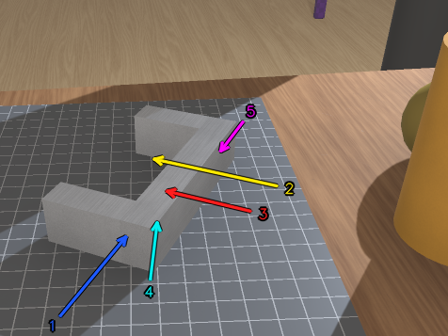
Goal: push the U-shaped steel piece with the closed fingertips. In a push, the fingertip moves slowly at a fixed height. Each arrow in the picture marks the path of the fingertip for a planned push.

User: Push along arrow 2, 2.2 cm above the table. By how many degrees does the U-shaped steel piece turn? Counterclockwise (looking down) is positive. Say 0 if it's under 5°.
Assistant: 19
